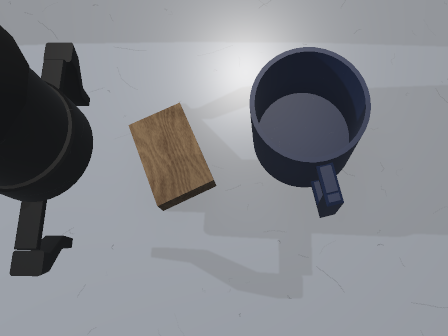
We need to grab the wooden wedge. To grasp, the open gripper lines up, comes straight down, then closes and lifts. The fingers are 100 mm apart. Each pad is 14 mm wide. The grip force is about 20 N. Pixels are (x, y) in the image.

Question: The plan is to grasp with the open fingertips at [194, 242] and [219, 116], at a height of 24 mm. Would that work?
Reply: No.
